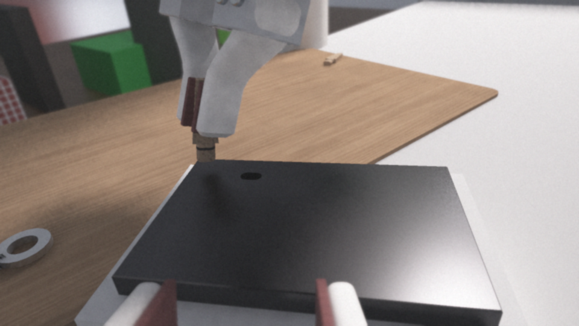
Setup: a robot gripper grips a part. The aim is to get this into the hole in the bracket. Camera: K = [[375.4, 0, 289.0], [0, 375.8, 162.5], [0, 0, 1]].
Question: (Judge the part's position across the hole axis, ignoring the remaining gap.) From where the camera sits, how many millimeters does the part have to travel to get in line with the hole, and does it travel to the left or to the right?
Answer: 15.6 mm, to the right
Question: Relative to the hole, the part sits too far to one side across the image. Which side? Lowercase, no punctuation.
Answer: left
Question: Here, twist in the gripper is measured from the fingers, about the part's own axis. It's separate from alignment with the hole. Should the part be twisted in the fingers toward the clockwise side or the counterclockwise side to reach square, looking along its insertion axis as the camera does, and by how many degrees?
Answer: the counterclockwise side, 26 degrees
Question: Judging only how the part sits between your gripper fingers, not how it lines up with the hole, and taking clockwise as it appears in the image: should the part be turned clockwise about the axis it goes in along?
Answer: No
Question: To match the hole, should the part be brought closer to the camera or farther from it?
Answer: Closer
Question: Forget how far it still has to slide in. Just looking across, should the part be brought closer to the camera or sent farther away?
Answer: closer
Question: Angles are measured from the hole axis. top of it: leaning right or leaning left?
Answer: right
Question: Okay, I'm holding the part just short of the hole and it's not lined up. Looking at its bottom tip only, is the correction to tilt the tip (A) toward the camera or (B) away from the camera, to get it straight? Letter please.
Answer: A
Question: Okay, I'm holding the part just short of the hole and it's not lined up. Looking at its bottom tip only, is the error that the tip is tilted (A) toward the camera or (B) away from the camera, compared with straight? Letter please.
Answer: B
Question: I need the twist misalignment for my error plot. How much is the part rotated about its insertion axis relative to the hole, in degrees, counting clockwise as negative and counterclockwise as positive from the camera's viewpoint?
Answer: 22°
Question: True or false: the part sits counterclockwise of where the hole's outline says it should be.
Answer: True.
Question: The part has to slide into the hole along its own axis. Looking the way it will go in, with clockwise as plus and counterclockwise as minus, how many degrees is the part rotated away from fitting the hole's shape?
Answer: -22°
